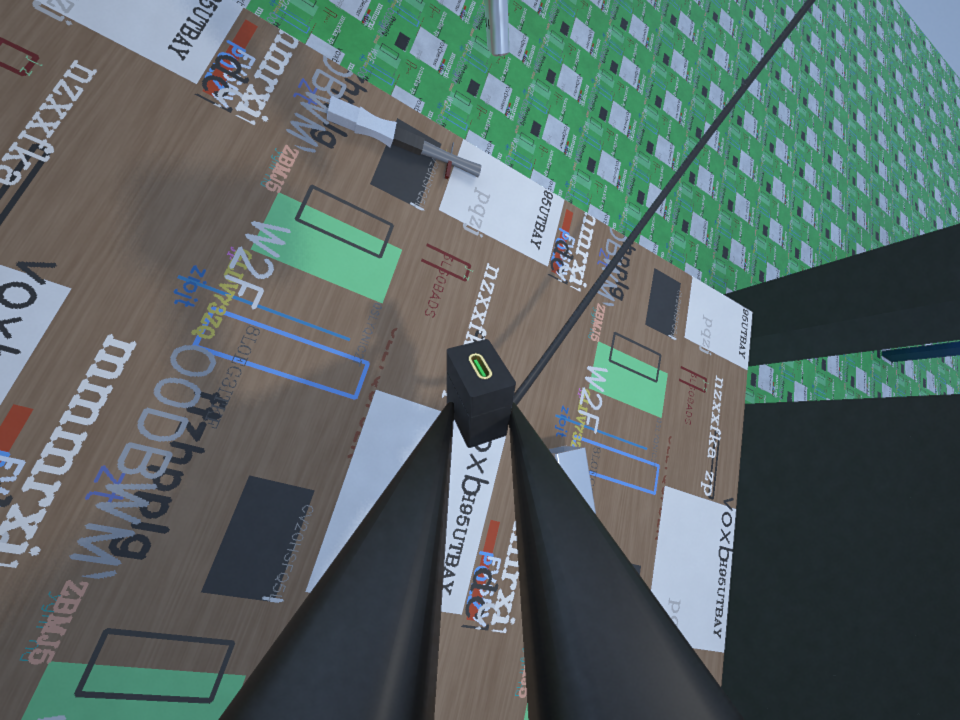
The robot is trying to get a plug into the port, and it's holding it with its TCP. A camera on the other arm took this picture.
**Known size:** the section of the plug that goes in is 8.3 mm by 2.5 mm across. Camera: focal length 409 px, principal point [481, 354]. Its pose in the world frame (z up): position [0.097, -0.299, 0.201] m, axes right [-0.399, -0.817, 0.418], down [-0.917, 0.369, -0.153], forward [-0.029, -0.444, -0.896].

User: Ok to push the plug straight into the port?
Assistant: Not yet. Tilt the plug's tail end 9° to the right, pivoting on its tip. Turn it 19° anticlockwise, as seen from its tail end. Shift the plug 1 mm to the right and 6 mm further from the camera. Then slide it straight in.
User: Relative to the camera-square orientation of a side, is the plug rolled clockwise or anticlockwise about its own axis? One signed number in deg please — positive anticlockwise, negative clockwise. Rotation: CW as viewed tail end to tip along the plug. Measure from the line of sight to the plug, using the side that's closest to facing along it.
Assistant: 6
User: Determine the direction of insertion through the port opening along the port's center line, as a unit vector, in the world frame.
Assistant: [-0.65, 0.00, -0.76]
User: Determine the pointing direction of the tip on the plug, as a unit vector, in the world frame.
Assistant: [-0.73, -0.11, -0.68]
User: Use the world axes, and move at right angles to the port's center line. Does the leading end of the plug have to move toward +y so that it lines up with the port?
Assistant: no
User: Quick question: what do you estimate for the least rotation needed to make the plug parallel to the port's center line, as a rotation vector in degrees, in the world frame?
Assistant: [5, -6, -4]
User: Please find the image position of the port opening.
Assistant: [480, 366]
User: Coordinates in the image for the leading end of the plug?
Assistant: [498, 52]
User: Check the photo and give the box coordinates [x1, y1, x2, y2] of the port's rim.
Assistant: [471, 355, 489, 377]
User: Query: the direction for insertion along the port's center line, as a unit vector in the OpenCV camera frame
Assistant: [-0.06, 0.71, 0.70]
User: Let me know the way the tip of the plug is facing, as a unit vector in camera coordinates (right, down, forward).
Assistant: [0.10, 0.73, 0.68]
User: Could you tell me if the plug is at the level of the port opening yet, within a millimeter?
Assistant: no
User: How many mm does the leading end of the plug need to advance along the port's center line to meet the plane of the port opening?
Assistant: 70 mm
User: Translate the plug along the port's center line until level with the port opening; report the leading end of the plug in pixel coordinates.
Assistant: [474, 381]
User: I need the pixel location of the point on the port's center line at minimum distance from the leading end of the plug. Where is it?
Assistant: [506, 46]
